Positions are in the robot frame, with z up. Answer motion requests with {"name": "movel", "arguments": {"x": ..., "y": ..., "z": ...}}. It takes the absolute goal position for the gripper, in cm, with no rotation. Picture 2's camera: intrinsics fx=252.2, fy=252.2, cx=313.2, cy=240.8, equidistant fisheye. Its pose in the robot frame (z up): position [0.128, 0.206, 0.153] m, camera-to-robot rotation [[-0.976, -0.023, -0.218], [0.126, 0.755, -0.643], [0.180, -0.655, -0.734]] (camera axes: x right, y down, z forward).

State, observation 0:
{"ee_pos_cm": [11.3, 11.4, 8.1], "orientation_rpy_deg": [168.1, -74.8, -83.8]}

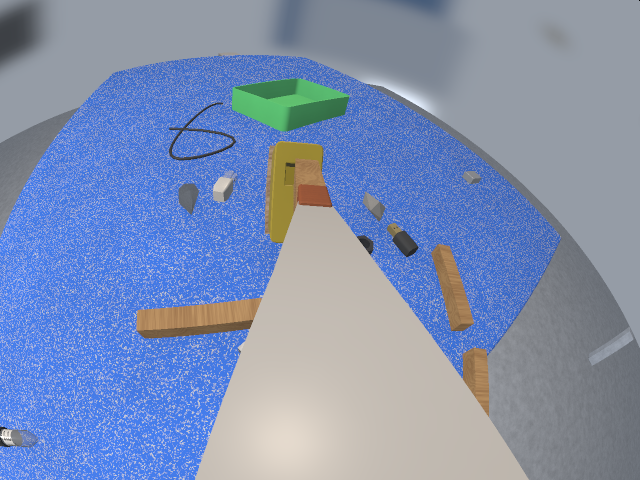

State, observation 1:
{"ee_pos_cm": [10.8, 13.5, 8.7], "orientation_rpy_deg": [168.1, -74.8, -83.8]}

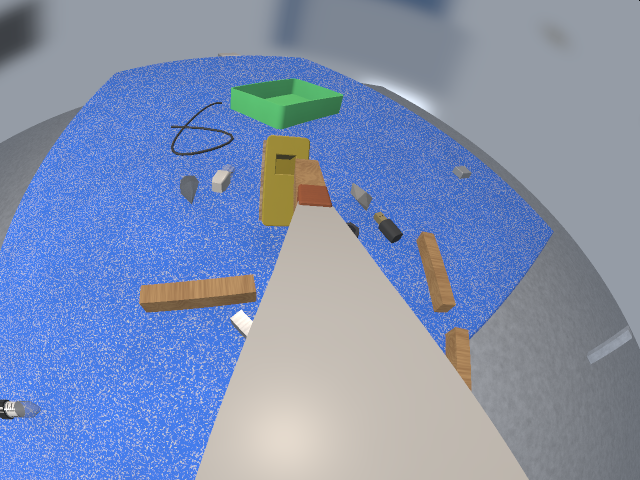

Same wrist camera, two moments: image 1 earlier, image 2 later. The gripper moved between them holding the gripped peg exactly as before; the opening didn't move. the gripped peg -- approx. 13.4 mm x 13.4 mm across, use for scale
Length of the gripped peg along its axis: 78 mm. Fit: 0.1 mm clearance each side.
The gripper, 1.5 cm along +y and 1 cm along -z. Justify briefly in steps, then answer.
Now at [10.8, 13.5, 8.7]
Move by [0.0, 1.5, -1.0]
x: 10.8 + 0.0 = 10.8
y: 13.5 + 1.5 = 15.0
z: 8.7 - 1.0 = 7.7
Final answer: {"name": "movel", "arguments": {"x": 10.8, "y": 15.0, "z": 7.7}}
